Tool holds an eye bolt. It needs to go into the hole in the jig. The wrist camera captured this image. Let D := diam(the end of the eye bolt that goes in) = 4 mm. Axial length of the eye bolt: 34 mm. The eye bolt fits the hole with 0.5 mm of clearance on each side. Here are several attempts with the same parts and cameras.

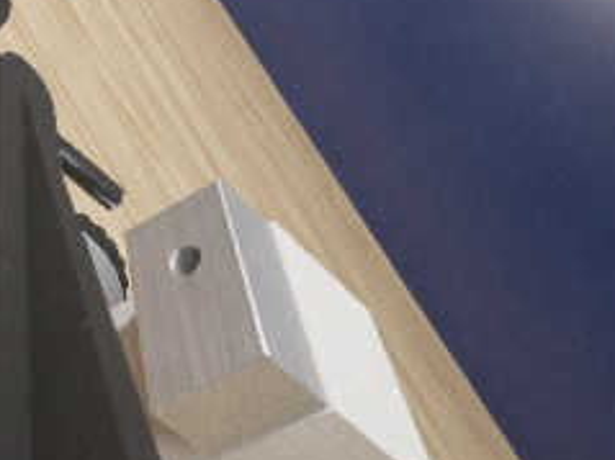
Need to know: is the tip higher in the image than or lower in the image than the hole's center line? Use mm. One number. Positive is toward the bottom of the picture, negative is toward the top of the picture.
0

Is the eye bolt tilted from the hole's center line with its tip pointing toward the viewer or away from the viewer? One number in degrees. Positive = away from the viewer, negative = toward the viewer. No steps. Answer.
0

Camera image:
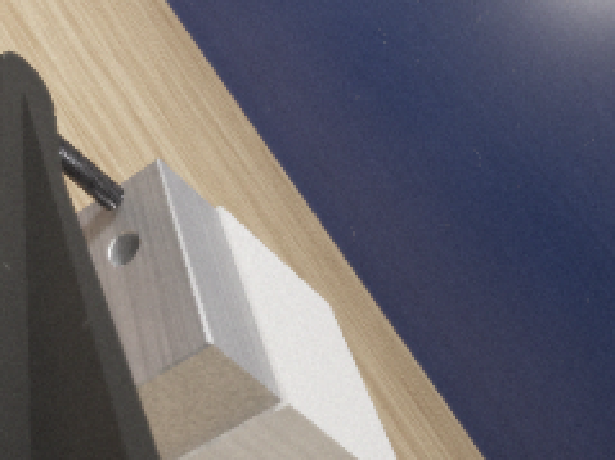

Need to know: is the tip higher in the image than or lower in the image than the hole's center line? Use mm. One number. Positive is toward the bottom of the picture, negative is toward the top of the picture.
-4

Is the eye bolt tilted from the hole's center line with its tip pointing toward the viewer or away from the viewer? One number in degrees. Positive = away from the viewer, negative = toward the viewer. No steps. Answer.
0

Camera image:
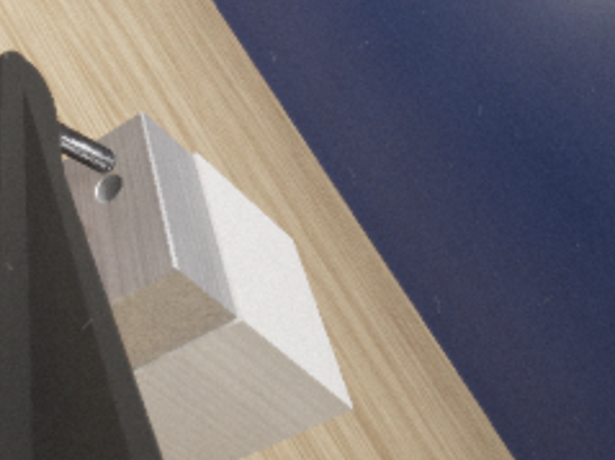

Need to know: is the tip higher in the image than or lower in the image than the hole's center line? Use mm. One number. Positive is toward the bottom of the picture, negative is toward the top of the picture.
-3

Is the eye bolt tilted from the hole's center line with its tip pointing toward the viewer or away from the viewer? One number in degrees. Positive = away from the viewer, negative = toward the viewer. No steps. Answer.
18

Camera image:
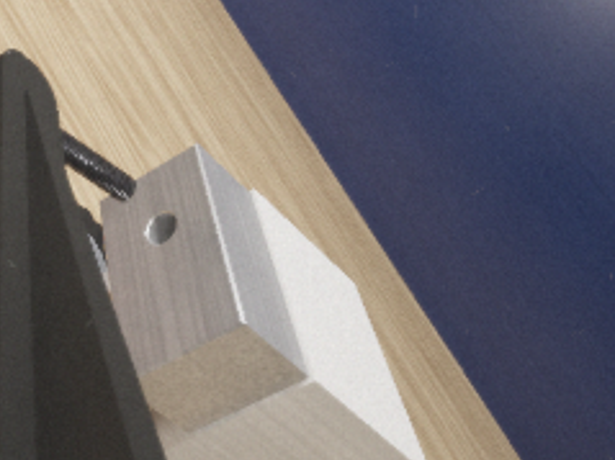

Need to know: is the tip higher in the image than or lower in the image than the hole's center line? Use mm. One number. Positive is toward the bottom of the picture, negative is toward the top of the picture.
-1

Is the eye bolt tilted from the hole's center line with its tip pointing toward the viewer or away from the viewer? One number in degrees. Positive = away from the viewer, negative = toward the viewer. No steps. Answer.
-3

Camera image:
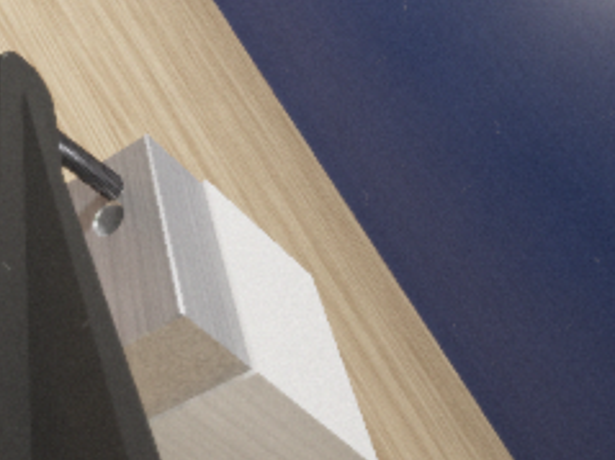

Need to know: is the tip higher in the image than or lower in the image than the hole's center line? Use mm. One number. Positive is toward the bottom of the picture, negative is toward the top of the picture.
-4

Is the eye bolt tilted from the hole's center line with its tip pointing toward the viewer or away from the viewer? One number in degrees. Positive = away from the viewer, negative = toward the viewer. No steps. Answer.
5

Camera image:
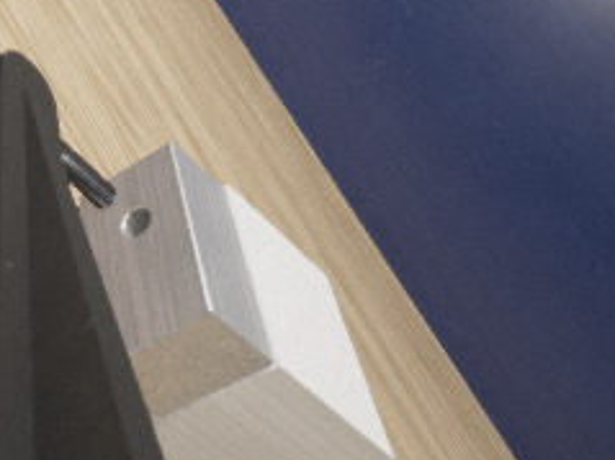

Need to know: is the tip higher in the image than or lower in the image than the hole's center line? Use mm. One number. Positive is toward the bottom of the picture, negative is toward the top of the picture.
0

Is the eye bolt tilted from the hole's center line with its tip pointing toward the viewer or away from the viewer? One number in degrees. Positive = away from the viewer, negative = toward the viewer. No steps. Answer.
4

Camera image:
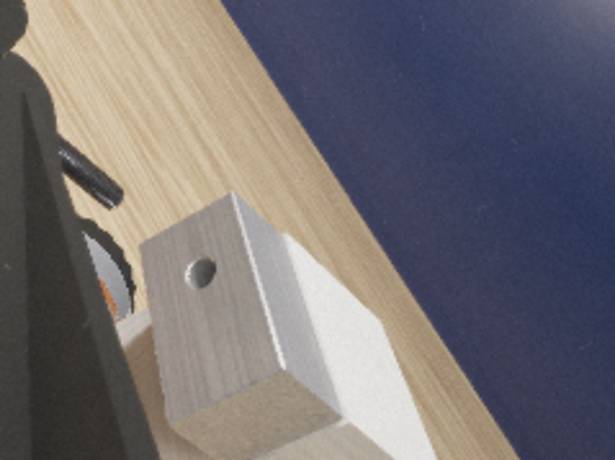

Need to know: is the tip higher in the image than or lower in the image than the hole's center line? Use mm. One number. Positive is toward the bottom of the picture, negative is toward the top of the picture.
0

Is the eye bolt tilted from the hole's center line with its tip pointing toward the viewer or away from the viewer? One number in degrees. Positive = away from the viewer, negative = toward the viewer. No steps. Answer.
0

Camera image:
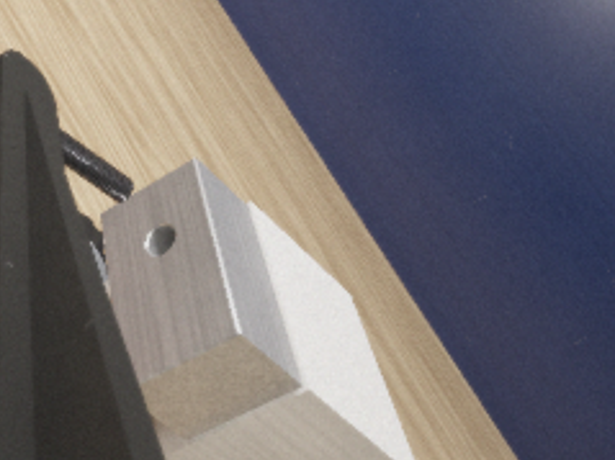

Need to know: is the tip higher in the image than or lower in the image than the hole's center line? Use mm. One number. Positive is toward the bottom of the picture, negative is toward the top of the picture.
-2

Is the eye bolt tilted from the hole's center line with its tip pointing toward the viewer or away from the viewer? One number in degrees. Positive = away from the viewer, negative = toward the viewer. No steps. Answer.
-2
